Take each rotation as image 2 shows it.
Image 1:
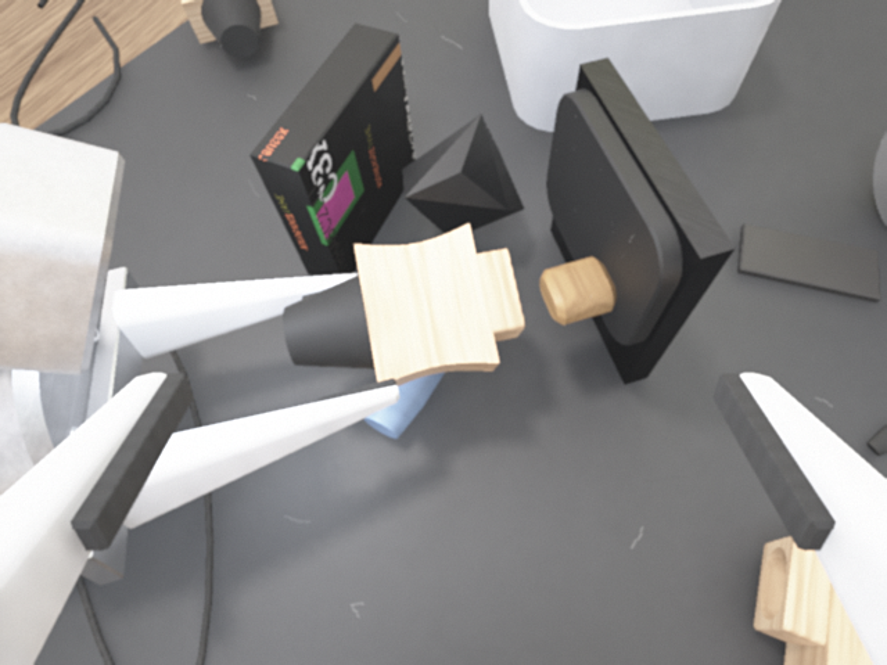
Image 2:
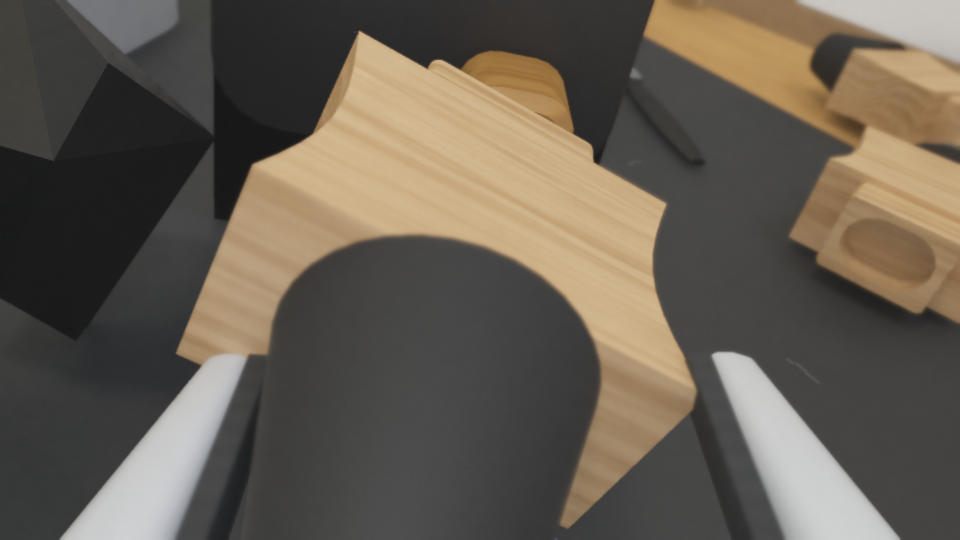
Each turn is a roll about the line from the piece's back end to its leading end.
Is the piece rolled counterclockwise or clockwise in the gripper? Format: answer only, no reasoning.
clockwise
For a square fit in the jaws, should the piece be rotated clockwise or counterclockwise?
counterclockwise
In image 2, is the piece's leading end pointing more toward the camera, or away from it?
away
